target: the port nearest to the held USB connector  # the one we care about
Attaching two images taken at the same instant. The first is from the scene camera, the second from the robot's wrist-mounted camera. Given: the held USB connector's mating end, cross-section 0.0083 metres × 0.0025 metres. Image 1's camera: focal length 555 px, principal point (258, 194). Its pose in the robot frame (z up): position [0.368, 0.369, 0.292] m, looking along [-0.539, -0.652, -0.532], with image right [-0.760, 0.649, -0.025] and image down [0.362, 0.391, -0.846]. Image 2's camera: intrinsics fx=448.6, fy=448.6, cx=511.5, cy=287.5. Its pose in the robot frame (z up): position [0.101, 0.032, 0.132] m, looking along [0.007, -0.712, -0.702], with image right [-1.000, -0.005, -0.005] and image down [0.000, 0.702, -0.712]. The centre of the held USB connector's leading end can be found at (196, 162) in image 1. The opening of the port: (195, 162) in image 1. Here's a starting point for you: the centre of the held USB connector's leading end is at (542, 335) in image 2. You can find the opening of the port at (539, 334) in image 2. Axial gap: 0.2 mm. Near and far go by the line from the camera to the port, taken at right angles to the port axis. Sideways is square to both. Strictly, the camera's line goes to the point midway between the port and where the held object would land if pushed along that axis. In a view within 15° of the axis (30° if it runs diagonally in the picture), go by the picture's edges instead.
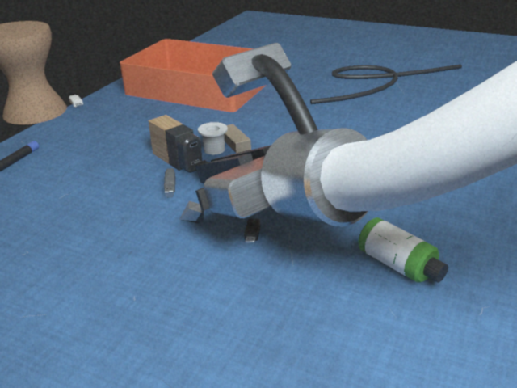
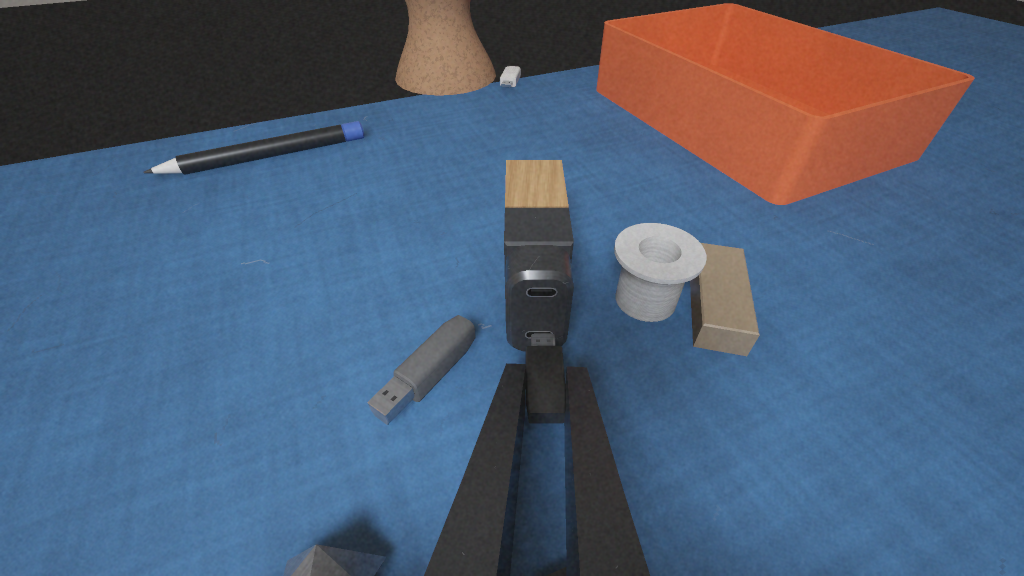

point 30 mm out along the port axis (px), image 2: (543, 413)
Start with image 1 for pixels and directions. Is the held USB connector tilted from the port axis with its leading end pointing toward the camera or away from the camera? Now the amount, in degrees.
0°
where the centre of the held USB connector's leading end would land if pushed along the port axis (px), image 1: (196, 161)
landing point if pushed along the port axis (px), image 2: (542, 334)
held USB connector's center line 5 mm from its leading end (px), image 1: (199, 163)
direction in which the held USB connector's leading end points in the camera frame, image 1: [-0.64, -0.40, 0.66]
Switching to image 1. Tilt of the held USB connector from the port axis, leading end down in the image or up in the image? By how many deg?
0°
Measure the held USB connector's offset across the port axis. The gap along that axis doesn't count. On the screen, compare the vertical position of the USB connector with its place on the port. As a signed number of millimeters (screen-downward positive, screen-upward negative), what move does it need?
+0.8 mm
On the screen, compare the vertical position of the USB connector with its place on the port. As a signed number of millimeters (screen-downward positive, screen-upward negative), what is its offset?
-0.8 mm
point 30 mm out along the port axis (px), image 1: (212, 172)
